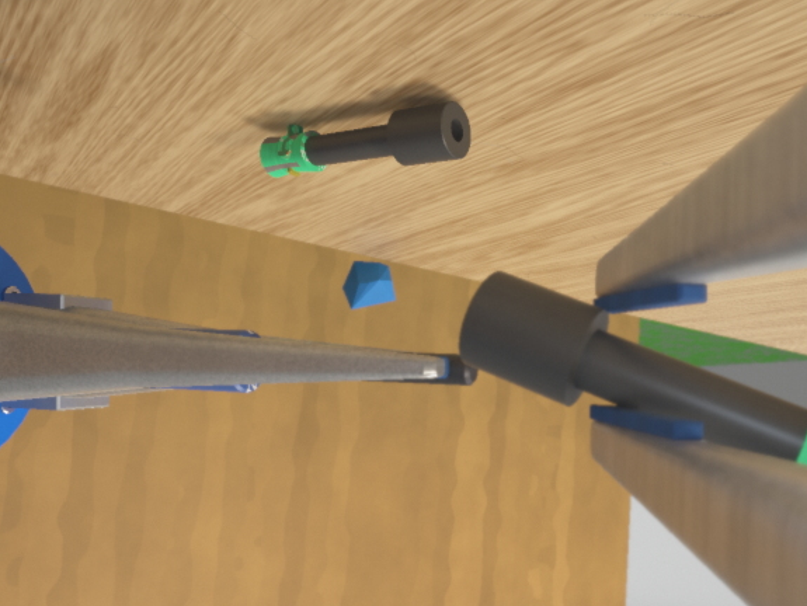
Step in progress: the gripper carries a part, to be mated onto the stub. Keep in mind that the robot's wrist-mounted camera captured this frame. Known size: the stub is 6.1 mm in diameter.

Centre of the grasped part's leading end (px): [483, 317]
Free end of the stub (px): [473, 370]
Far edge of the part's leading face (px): [499, 319]
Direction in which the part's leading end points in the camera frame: [-0.88, -0.36, 0.30]

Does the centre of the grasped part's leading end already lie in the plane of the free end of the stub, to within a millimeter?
No
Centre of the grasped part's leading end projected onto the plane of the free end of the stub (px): [422, 316]

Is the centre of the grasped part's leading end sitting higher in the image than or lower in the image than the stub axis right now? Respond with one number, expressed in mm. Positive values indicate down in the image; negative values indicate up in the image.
-9

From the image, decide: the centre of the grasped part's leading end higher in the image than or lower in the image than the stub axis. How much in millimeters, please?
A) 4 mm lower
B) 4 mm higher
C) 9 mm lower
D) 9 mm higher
D

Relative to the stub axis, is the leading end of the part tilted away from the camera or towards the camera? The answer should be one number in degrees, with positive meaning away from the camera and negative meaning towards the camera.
0

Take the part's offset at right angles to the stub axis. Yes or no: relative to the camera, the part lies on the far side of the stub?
No

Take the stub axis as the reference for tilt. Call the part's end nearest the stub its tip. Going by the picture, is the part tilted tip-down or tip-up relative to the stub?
tip-up

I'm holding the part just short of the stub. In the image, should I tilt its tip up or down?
Down
